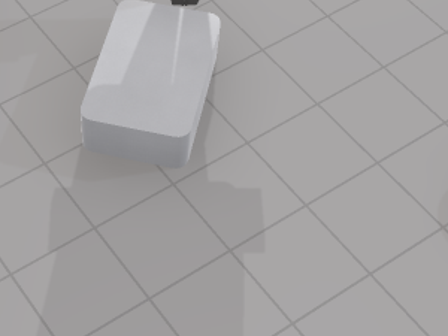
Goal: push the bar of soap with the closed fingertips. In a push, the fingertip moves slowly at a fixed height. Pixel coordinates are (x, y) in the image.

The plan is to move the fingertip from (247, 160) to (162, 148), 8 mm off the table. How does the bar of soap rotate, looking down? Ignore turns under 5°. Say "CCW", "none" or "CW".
CW
